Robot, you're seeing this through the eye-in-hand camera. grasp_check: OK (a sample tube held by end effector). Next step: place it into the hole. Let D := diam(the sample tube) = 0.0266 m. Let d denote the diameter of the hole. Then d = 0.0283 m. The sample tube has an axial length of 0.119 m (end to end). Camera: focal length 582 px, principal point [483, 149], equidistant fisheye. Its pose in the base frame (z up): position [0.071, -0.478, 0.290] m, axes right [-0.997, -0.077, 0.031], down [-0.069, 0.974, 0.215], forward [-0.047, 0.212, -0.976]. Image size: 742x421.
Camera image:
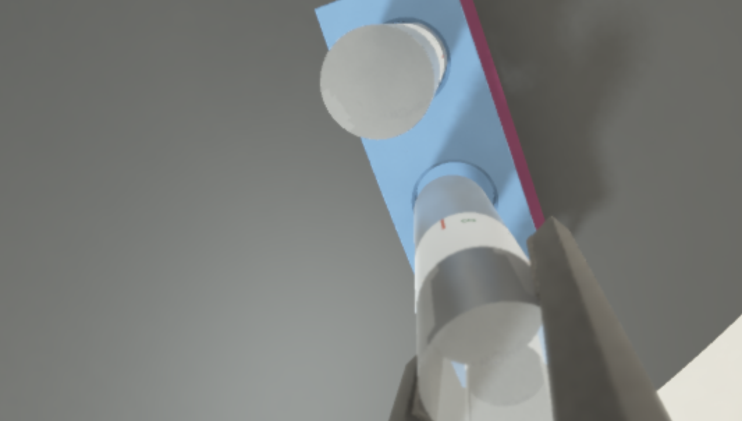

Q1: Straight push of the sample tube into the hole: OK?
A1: Not yet. Tilt the sample tube's back end 5° left and 6° to the far side, pivoting on its tip. Shift the sample tube 1 mm right and 3 mm to the near side. Then push it straight in.
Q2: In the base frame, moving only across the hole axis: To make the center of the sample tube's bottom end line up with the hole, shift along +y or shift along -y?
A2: -y
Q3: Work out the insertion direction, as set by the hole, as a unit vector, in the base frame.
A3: [0.00, 0.00, -1.00]
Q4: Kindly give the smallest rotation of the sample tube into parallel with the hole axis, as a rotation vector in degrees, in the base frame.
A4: [-6, 5, 0]
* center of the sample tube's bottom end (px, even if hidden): [451, 211]
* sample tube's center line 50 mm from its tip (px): [464, 253]
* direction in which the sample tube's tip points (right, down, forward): [-0.12, -0.12, 0.99]
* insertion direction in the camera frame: [-0.03, -0.22, 0.98]
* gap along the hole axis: 3 mm
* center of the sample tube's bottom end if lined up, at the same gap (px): [454, 204]
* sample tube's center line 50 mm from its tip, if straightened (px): [448, 270]
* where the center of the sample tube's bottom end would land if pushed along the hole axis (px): [452, 209]
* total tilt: 8°
